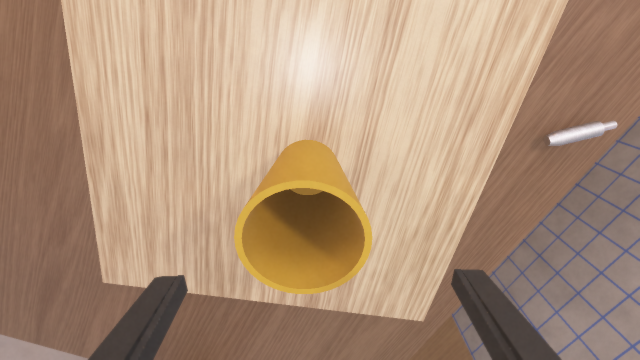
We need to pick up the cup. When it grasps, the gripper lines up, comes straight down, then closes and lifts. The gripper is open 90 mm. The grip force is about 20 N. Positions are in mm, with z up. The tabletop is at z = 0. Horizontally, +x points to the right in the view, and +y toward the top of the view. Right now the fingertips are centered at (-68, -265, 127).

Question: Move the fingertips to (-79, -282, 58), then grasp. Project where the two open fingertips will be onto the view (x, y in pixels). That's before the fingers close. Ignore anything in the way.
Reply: (217, 218) and (377, 215)

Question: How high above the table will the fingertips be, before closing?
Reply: 58 mm

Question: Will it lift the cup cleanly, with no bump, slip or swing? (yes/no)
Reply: yes

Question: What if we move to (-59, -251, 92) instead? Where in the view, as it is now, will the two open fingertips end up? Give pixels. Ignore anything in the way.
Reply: (232, 198) and (445, 194)

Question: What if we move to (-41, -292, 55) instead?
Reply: (286, 229) and (438, 226)

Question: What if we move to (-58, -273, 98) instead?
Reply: (238, 249) and (445, 244)

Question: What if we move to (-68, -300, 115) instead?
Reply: (213, 326) and (425, 321)
